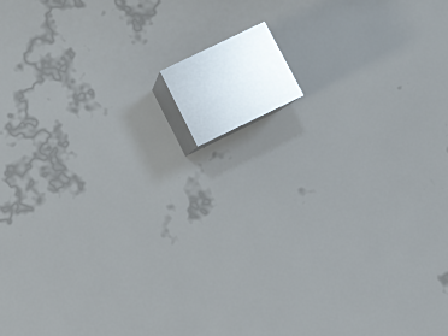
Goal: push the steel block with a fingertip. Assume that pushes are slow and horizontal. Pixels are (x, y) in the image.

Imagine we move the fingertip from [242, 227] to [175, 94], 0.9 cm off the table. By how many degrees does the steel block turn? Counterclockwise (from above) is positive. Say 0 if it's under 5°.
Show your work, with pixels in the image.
In the image, it goes mostly up.
The center of mass is at [222, 92].
The push's line passes left of the center of mass.
Pushing up, left of the center of mass, turns it clockwise.
Answer: -32
